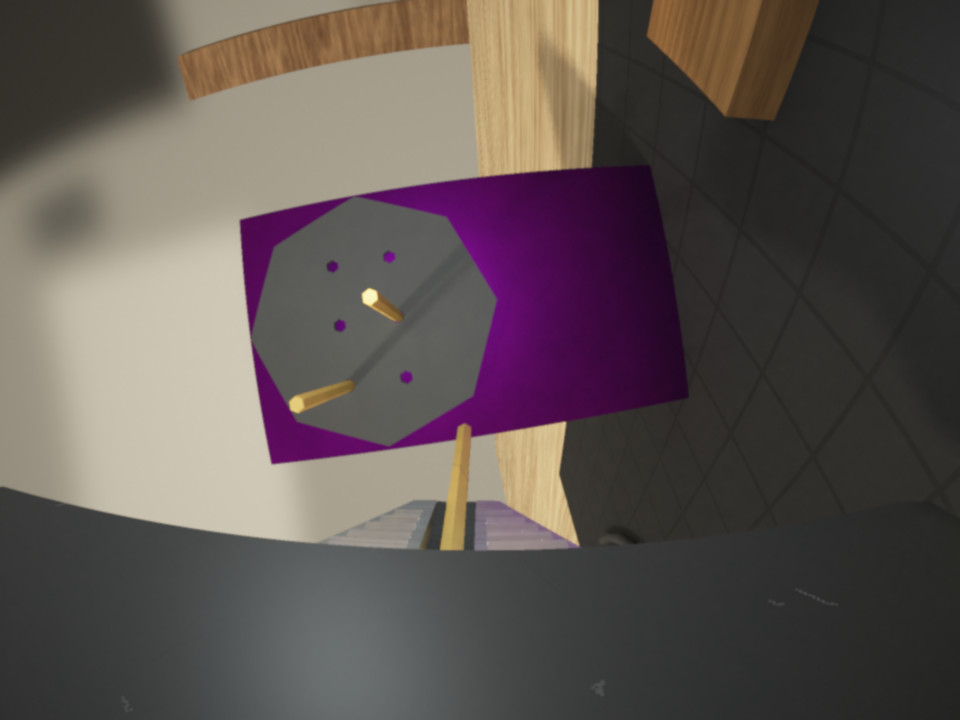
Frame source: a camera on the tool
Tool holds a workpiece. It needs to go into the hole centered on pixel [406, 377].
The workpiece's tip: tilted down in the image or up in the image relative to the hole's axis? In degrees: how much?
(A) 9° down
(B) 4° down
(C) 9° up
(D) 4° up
C
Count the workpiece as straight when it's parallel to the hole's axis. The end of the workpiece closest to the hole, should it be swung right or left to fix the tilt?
It should be swung left.
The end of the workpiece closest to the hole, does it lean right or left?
It leans right.
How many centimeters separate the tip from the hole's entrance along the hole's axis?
Unclear when looking along the axis: probably 3.00 to 4.70 cm. A look from the side would settle it.
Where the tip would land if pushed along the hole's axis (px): (460, 412)
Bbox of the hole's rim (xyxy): [400, 370, 412, 383]
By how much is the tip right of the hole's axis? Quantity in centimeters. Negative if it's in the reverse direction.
1.86
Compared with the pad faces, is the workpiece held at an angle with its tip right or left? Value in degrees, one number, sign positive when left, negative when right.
0
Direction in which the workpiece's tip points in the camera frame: [0.00, -0.17, 0.99]
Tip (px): (464, 430)
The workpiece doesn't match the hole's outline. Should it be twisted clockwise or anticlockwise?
anticlockwise
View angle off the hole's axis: 6°
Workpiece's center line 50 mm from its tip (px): (455, 519)
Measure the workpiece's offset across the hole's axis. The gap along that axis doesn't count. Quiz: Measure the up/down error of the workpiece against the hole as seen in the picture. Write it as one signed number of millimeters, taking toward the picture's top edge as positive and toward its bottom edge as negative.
-12.2 mm
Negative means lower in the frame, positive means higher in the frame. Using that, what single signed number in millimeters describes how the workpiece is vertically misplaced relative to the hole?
-12.2 mm
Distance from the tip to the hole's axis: 2.23 cm
